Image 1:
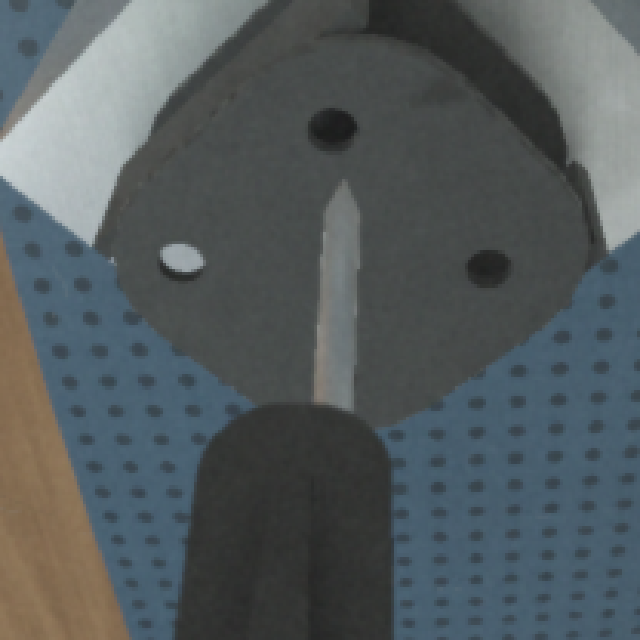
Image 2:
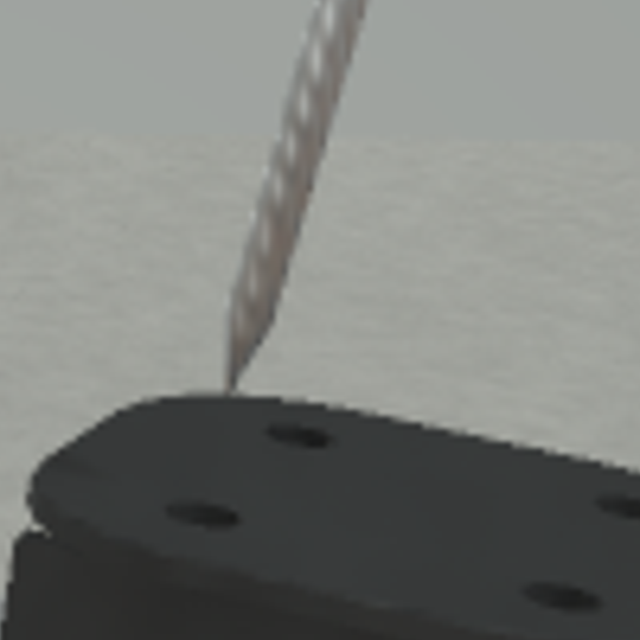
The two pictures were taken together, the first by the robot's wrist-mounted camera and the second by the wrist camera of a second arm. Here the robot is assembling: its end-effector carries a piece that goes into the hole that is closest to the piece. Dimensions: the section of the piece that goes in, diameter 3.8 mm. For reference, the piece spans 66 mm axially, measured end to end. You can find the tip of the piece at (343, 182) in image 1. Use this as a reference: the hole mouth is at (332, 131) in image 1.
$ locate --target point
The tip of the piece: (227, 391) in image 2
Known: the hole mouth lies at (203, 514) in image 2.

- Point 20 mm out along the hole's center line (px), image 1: (323, 227)
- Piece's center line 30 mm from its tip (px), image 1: (333, 385)
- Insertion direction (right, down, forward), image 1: [0.00, -0.56, 0.83]
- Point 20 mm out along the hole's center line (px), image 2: (250, 260)
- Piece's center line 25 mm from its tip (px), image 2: (323, 64)
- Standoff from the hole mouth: 9 mm
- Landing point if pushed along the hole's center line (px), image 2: (205, 507)
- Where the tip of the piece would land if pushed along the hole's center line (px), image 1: (346, 140)
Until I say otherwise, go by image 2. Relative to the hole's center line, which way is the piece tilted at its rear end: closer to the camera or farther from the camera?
Farther
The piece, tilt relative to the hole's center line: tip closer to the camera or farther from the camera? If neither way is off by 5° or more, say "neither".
neither
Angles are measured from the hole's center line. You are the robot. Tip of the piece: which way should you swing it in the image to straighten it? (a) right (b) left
a
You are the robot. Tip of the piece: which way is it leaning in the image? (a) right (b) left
b
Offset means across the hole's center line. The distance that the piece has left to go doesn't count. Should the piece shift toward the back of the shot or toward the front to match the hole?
Toward the front
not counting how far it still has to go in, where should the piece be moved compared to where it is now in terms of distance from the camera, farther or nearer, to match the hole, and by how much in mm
nearer, 2 mm
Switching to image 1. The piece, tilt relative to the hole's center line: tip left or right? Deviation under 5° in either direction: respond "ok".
ok
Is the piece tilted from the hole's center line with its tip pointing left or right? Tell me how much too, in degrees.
Left, 1°
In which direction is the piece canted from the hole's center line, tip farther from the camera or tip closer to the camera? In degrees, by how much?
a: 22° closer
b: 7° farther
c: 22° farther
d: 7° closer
d
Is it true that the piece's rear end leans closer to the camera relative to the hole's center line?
No
